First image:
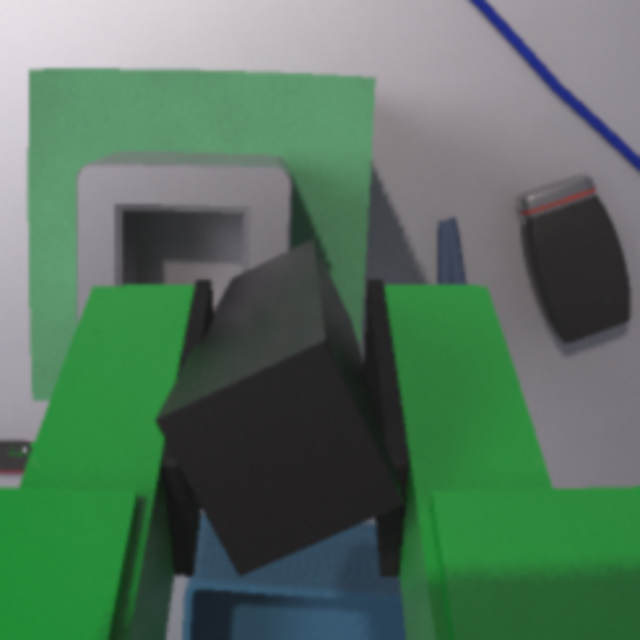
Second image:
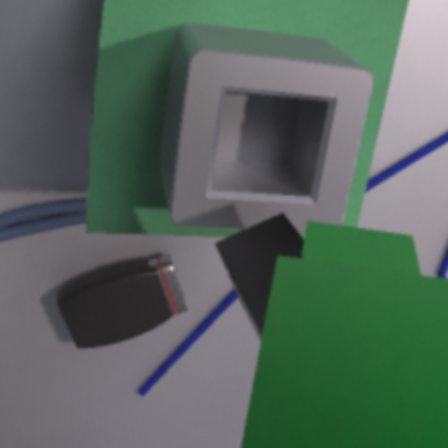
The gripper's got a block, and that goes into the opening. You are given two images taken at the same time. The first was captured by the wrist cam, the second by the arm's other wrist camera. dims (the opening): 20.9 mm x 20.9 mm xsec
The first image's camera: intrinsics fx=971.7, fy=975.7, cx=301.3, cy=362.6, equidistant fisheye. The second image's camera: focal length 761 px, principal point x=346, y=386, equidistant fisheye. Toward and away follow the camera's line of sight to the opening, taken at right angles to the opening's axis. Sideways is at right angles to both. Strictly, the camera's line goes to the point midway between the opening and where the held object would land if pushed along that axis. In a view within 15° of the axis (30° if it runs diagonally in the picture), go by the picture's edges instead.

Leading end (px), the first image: x=291, y=298
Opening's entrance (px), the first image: x=181, y=272
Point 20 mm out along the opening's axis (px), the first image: x=169, y=297
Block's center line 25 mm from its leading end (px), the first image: x=289, y=326
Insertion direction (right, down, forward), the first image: [-0.03, -0.28, 0.96]
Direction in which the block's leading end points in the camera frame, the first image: [0.00, -0.21, 0.98]
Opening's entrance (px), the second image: x=270, y=147
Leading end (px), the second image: x=260, y=257
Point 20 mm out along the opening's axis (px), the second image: x=293, y=182
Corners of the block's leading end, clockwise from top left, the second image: x=214, y=242, x=282, y=211, x=305, y=271, x=240, y=301
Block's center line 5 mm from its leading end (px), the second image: x=267, y=268
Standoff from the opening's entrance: 11.8 mm
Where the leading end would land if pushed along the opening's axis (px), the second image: x=250, y=232
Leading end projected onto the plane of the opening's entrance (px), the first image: x=290, y=284
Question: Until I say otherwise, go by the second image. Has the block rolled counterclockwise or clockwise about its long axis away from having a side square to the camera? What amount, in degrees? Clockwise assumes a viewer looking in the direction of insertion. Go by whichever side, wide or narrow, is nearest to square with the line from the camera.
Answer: 8° clockwise
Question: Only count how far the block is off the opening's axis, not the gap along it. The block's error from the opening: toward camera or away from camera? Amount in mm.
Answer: Away from camera, 14.9 mm.
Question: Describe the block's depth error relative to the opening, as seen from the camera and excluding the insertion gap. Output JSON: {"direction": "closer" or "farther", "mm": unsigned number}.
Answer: {"direction": "farther", "mm": 14.9}
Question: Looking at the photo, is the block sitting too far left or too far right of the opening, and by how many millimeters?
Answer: Too far left, 11.6 mm
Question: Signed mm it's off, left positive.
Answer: 11.6 mm
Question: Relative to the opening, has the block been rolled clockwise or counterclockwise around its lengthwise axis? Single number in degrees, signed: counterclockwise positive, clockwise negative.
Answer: 28
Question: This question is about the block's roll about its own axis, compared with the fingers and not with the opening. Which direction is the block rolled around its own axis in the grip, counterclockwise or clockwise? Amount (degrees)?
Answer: 26° counterclockwise
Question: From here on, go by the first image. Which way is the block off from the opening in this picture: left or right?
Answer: right
